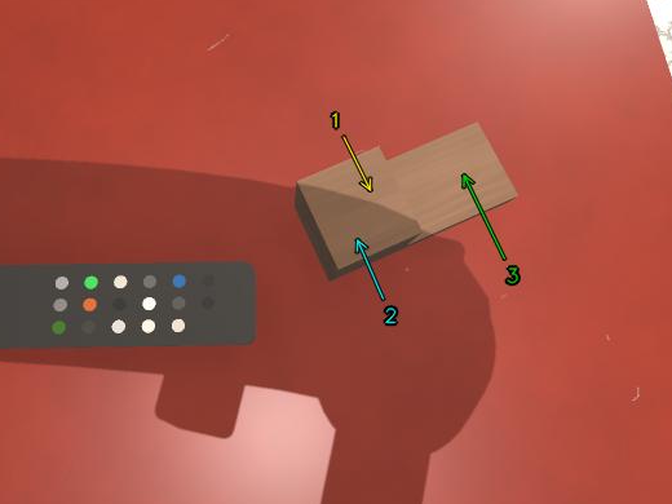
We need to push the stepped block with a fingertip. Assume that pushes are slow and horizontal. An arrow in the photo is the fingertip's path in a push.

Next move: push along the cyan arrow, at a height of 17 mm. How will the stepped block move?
It slides, and turns clockwise by about 20° (seen from above).
